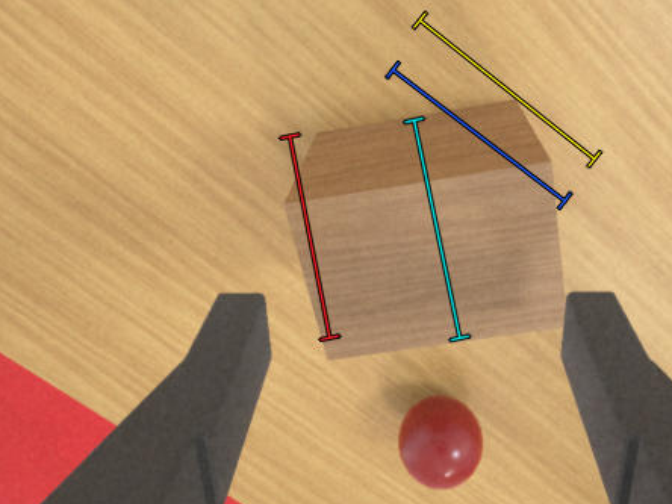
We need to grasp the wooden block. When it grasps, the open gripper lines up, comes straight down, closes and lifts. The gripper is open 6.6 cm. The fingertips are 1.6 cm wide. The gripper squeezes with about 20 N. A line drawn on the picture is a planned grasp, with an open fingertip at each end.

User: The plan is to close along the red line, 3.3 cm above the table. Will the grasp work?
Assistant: Yes
